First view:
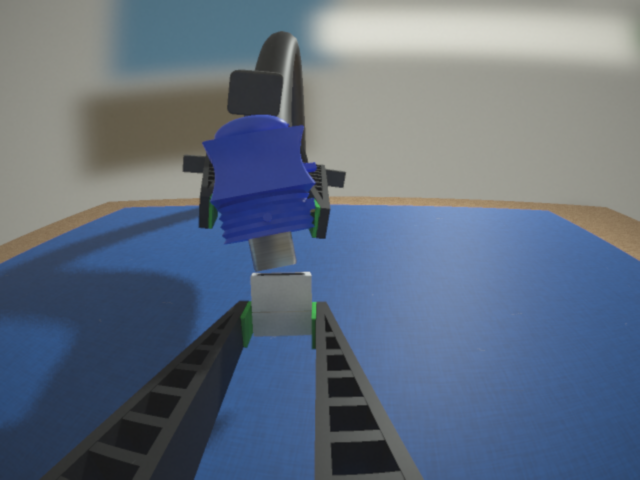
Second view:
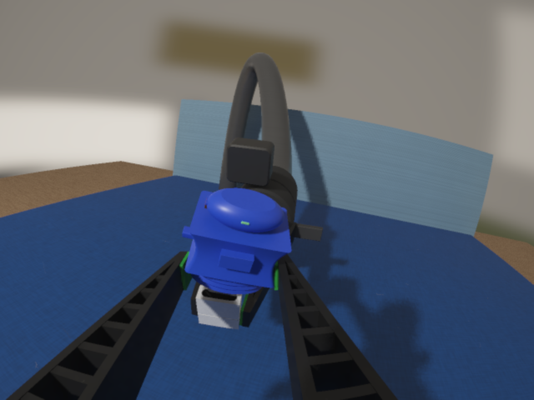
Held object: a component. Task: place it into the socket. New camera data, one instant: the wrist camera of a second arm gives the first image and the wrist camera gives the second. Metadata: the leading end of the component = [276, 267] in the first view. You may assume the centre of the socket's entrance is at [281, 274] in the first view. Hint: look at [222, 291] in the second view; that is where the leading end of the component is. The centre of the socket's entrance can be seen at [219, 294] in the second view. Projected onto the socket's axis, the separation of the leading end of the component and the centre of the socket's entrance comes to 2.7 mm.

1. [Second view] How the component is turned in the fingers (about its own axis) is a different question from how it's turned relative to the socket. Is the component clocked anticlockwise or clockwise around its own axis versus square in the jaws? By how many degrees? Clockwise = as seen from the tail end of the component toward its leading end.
1° clockwise
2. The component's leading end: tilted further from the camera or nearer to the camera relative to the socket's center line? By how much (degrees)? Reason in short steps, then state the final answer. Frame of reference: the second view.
If it were straight, the component would be seen about 41° from end-on
It's seen about 36° from end-on
Its tail end leans 41 - 36 = 5° nearer to the camera, so its leading end points further from the camera
Answer: 5° further
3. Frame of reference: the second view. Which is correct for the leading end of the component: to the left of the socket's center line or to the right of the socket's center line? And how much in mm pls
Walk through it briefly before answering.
Leading end at [222, 291], socket at [219, 294]
Gap along the axis ≈ 2.7 mm
Pushed straight in, it lands at [222, 294]
Its miss has a component of 3.7 px to the right
Scale that way ≈ 1.9 px/mm
Offset = 3.7 / 1.9 = 1.9 mm
Answer: 1.9 mm right
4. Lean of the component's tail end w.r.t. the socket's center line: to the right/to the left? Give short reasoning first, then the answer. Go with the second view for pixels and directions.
Leading end at [222, 291]
50 mm back along its center line: [243, 219]
If it were straight, that would be at [223, 210]
The difference has a component of 19.6 px to the right
At about 2.49 px/mm, that's 19.6 / 2.49 = 7.9 mm
Its tail end leans asin(7.9 / 50) = 9° that way, so its leading end points to the left
Answer: Right
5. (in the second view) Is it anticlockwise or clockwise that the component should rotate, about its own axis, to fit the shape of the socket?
Clockwise
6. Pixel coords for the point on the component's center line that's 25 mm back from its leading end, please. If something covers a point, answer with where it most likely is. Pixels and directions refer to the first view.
[263, 204]
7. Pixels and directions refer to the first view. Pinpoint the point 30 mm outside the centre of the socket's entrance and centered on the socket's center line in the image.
[279, 197]
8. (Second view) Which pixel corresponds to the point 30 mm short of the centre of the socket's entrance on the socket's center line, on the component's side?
[218, 252]
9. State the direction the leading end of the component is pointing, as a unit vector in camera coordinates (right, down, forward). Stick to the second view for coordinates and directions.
[-0.26, 0.80, 0.53]
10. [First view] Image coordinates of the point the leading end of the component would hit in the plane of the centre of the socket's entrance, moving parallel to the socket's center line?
[276, 274]
